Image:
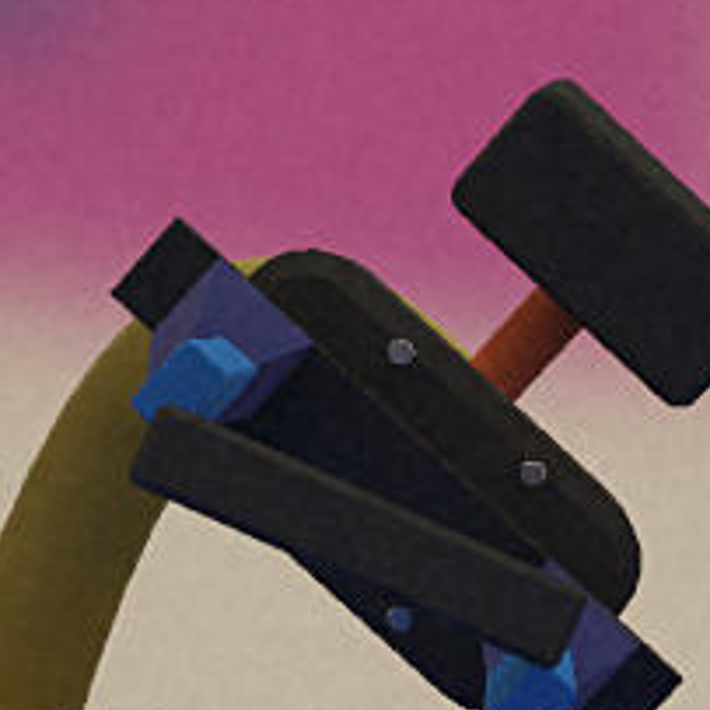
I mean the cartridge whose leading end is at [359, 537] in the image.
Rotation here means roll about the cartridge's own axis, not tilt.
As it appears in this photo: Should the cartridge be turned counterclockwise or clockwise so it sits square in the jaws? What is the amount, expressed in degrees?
18° clockwise
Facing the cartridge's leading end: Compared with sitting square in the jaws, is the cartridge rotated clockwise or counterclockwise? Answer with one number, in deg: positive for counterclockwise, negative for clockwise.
18
